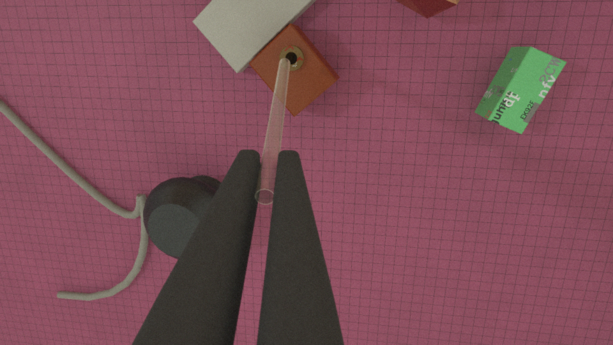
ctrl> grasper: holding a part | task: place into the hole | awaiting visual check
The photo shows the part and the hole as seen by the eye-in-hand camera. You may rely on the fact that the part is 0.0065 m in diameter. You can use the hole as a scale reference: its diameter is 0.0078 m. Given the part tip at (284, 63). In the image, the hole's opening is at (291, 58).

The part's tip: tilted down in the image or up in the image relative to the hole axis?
up

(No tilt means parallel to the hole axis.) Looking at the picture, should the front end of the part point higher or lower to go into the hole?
lower

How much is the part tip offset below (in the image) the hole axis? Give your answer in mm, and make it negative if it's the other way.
2.6

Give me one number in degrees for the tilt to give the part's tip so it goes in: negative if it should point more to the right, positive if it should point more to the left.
-8°

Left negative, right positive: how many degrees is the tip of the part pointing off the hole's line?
-8°

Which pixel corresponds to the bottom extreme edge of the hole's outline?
(291, 64)

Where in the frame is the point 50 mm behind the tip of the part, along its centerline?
(279, 98)

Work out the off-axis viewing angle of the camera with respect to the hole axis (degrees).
10°

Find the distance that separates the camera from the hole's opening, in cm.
25.7 cm

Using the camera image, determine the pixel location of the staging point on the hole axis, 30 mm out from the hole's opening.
(281, 59)

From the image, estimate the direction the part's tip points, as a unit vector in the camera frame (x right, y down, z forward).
[0.01, -0.57, 0.82]

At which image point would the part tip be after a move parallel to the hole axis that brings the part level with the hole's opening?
(291, 62)

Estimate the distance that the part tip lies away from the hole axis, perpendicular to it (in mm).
2.6 mm

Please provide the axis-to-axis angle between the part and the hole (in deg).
19°
